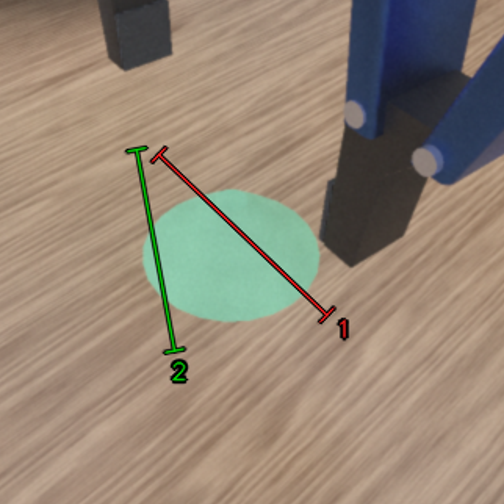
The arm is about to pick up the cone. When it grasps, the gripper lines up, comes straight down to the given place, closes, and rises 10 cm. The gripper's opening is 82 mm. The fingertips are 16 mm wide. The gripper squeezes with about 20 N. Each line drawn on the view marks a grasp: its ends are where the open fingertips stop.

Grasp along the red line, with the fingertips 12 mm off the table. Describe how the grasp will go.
It slips out of the fingers as they lift.
